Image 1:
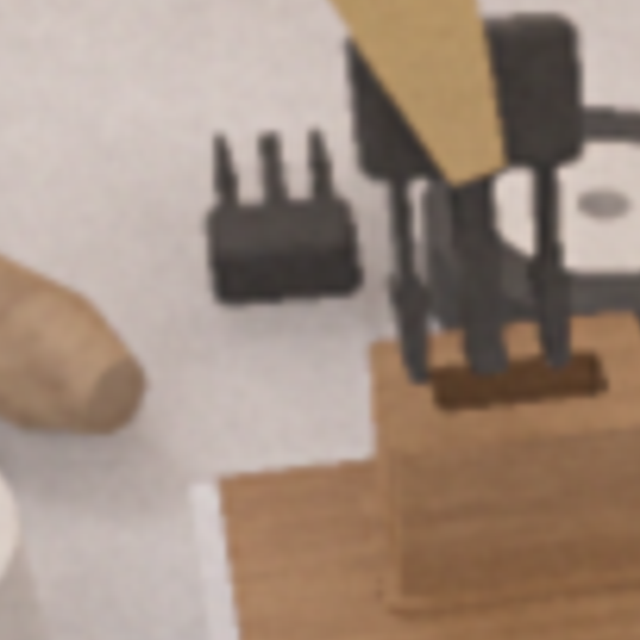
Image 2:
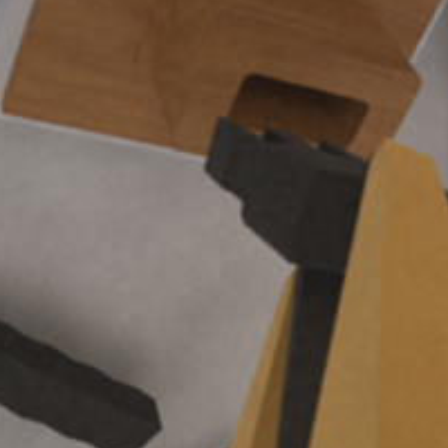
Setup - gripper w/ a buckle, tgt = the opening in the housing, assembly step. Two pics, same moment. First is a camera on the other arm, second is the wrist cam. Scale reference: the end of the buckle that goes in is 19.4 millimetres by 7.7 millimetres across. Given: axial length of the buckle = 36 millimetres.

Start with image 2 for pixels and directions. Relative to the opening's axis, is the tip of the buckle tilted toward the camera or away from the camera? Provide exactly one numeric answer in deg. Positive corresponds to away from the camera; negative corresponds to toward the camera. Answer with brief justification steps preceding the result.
Tip at (268,156)
20 mm back along its center line: (328,195)
If it were straight, that would be at (308,247)
The difference has a component of 31.3 px toward the camera
At about 6.16 px/mm, that's 31.3 / 6.16 = 5.1 mm
Its tail end leans asin(5.1 / 20) = 15° that way, so its tip points away from the camera
=> 15
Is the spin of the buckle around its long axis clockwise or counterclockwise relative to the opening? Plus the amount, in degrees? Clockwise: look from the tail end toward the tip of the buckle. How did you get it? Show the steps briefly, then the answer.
Across its tip, its midline runs from (261,183) to (276,129)
Matched to the opening, that would run from (261,183) to (276,129)
So it's rolled about 0°
=> 0°
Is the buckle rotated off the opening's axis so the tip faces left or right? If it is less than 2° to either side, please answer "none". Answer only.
Left
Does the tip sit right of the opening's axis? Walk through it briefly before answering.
Tip at (268,156), opening at (299,112)
Gap along the axis ≈ 6.3 mm
Pushed straight in, it lands at (258,131)
Its miss has a component of 45.6 px left
Scale that way ≈ 7.08 px/mm
Offset = 45.6 / 7.08 = 6.4 mm
=> No
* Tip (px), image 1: (484,365)
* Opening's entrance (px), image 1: (518,380)
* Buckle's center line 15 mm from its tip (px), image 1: (475,229)
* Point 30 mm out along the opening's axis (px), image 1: (521,148)
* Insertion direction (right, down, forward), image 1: [-0.02, 0.64, 0.77]
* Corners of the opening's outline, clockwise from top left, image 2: (246,70), (372,103), (348,150), (223,122)
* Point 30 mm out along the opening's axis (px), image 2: (365,244)
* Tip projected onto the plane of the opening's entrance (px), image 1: (485,409)
